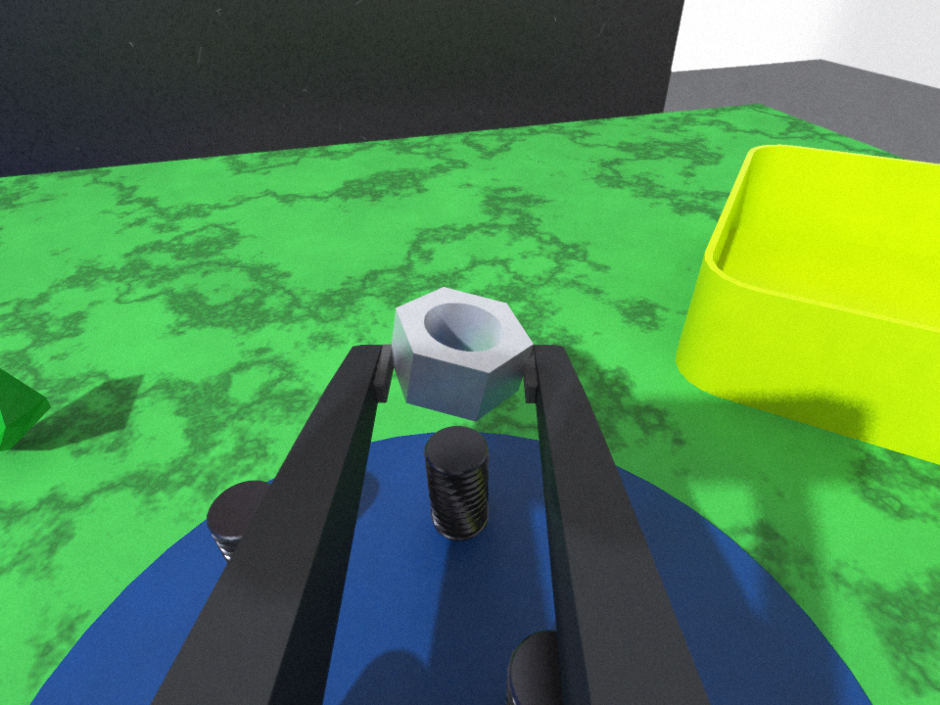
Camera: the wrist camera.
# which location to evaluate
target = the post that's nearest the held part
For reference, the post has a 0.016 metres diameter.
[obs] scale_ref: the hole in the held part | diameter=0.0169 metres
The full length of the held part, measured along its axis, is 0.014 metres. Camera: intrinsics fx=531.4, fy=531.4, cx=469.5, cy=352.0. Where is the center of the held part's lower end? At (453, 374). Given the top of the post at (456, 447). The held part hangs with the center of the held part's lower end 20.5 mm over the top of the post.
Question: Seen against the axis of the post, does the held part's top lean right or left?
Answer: Right

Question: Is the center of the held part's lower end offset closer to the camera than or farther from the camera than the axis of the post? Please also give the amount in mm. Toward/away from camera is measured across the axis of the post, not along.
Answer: Farther, 3.5 mm

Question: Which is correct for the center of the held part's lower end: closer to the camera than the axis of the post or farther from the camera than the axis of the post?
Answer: Farther

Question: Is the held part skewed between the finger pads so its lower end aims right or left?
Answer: Left

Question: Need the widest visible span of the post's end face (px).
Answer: 60 px

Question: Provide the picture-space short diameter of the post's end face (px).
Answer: 46 px

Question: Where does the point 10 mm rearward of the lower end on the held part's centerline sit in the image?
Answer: (461, 339)

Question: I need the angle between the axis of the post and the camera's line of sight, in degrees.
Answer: 41°

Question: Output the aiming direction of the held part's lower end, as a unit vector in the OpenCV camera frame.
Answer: [-0.18, 0.77, 0.61]

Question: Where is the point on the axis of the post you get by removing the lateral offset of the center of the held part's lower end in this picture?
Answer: (453, 385)

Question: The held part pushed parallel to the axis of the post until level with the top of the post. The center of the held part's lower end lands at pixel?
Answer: (456, 437)

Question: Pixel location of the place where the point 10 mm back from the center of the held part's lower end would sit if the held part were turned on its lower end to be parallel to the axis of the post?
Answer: (451, 339)
